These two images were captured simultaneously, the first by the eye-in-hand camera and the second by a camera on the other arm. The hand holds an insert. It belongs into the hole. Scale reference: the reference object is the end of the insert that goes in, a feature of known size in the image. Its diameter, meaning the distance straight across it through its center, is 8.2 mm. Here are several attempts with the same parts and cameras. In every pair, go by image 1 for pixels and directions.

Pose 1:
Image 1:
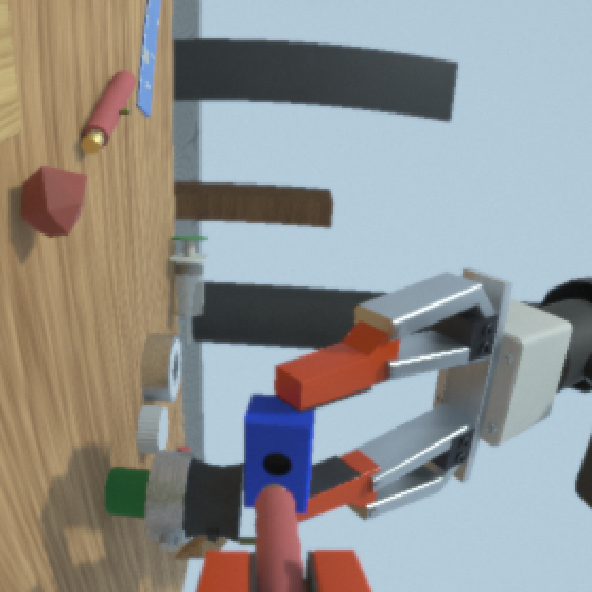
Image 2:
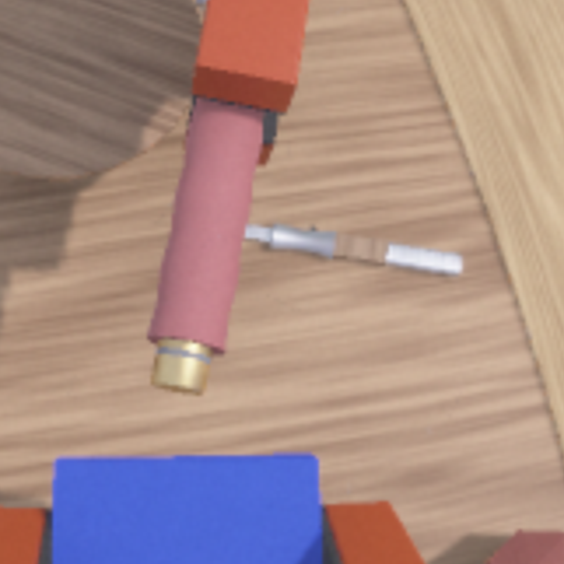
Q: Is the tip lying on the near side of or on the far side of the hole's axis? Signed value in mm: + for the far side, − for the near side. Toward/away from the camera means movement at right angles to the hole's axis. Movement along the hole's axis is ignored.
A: +2.9
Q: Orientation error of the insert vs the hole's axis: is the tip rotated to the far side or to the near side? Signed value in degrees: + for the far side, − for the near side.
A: +12.9
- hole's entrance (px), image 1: x=276, y=464
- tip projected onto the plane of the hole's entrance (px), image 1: x=278, y=472

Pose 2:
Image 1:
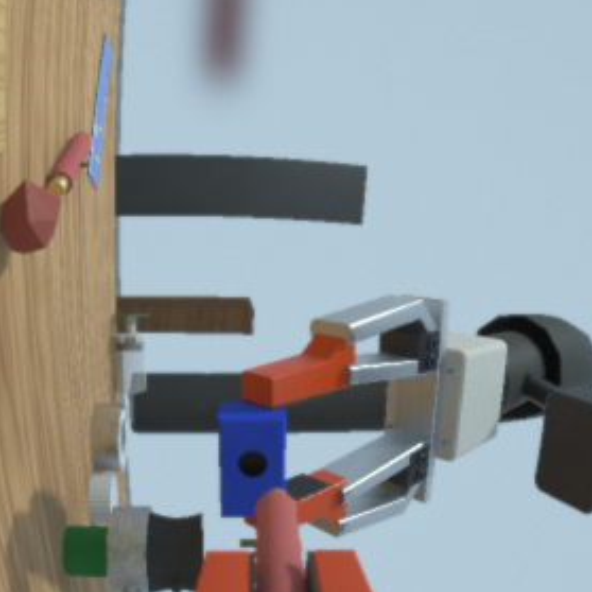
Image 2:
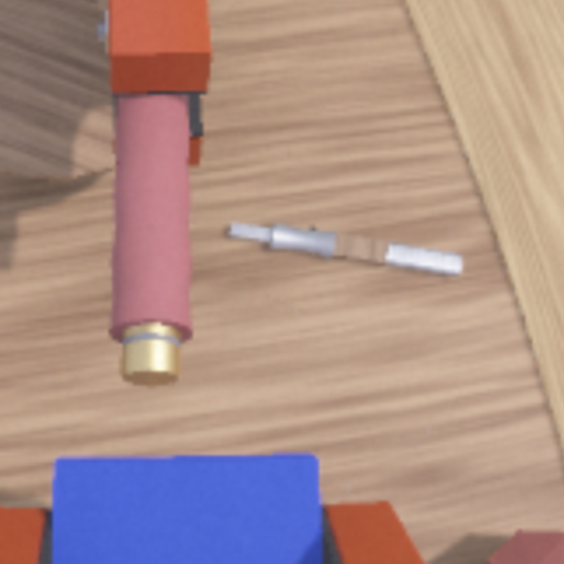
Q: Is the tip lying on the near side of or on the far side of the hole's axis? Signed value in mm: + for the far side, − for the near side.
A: +7.2
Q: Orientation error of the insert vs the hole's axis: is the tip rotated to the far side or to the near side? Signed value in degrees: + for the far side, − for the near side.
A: +1.1
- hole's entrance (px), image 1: x=252, y=464
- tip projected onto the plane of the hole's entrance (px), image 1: x=274, y=483

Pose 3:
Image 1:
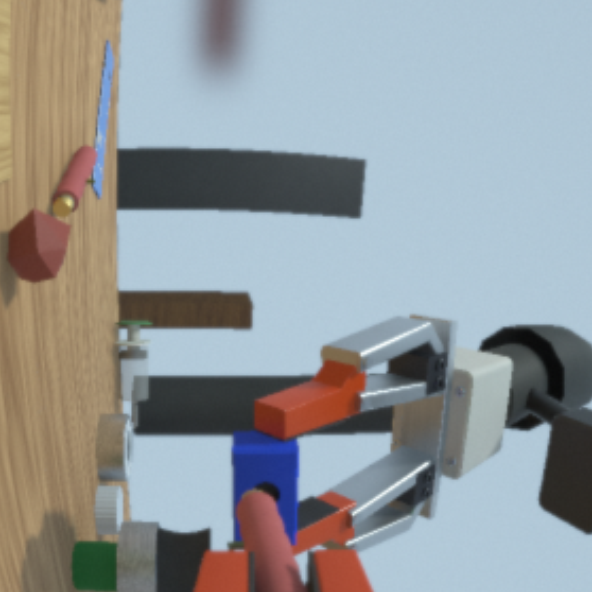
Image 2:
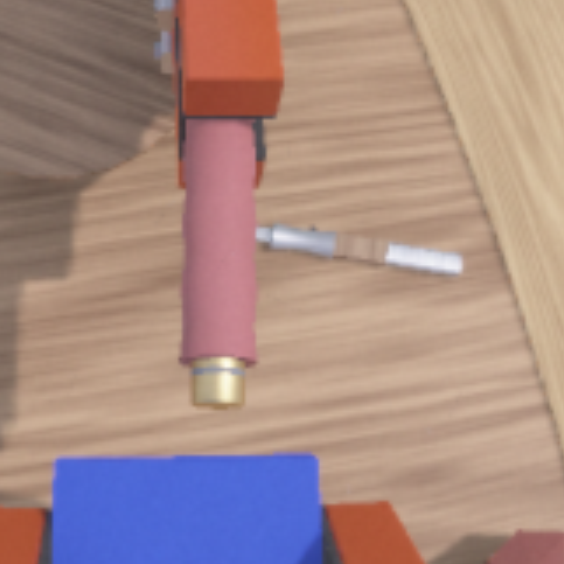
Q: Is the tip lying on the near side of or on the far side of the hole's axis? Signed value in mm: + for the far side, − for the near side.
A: -3.4
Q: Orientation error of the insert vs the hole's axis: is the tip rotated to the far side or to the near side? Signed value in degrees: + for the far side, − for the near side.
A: +2.0
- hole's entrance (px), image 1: x=265, y=494
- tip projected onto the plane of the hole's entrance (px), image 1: x=253, y=485

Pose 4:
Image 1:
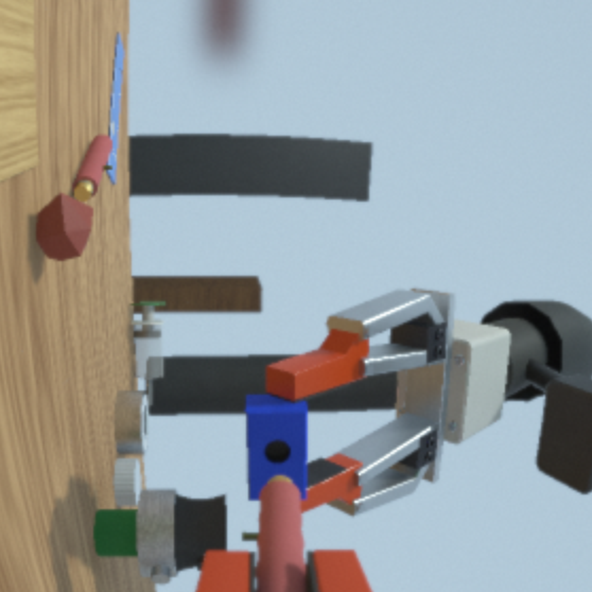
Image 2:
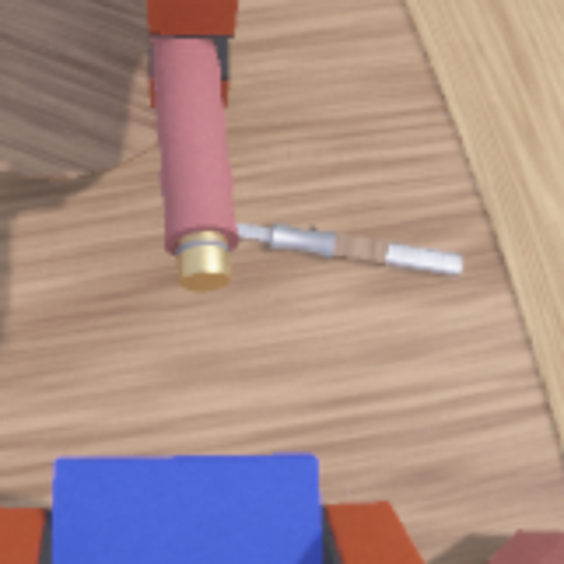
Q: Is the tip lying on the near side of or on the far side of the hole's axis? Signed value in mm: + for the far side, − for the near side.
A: -1.7
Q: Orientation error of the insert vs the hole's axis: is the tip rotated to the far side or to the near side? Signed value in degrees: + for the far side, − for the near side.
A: -2.3
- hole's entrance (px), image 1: x=277, y=451
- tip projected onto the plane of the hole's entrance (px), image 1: x=277, y=447

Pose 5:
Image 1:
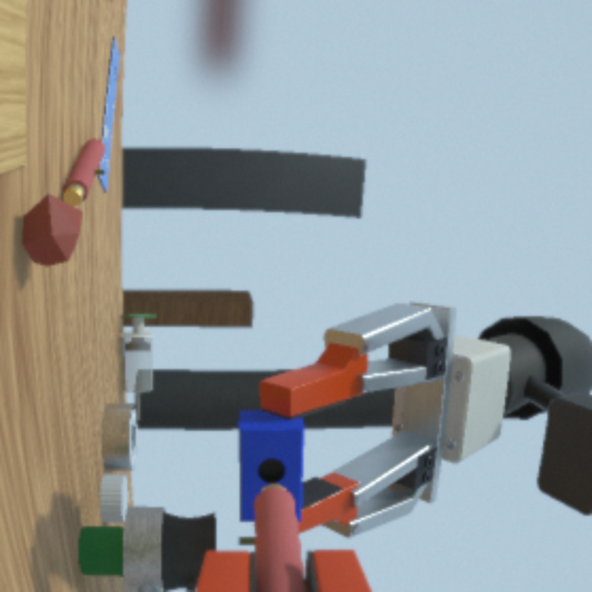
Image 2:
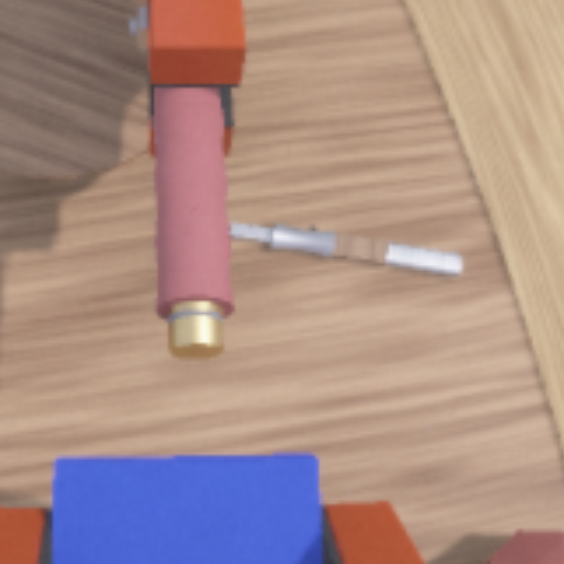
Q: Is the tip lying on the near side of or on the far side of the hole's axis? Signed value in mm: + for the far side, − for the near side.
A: 0.0
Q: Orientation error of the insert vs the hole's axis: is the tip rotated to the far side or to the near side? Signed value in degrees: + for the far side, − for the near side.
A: 0.0
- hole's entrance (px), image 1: x=271, y=471
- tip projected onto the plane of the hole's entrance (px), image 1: x=271, y=471
